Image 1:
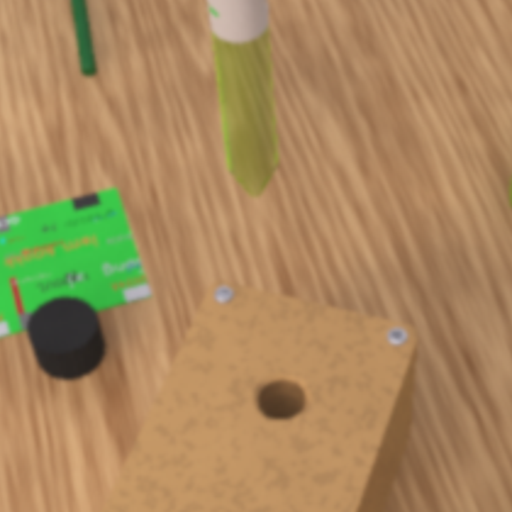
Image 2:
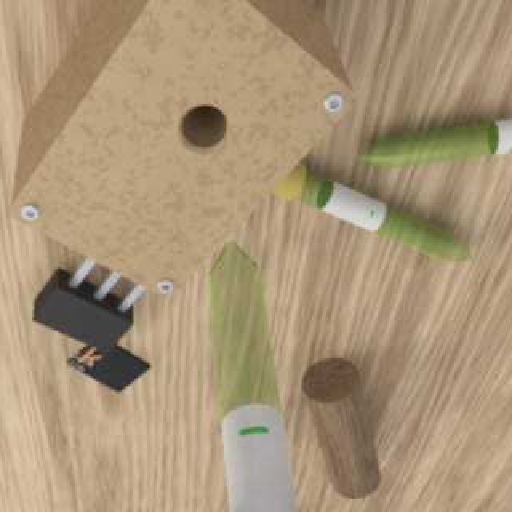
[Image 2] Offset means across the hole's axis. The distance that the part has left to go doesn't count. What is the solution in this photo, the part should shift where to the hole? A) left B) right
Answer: A
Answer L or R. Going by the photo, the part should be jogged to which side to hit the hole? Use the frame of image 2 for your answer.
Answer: L
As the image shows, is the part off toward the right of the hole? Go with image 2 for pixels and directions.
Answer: Yes
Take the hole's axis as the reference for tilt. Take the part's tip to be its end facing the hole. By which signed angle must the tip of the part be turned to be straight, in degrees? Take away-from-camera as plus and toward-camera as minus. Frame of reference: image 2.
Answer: +2.3°
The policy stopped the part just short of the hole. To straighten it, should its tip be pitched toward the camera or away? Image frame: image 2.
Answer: Its tip should be pitched away from the camera.
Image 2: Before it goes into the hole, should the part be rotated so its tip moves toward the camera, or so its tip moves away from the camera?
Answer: It should be rotated so its tip moves away from the camera.
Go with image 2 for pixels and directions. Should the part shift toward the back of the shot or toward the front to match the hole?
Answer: Toward the back
